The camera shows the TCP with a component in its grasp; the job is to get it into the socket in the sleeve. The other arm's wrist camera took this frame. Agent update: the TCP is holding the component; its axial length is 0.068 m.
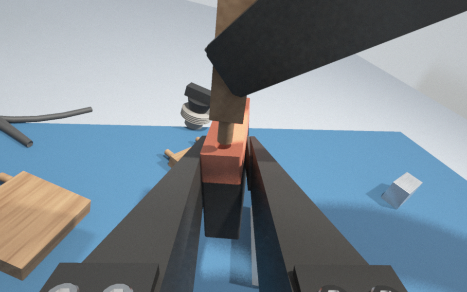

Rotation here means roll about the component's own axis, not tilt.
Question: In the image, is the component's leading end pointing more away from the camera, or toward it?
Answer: Away

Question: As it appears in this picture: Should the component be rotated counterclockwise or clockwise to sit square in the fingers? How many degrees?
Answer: 2° counterclockwise
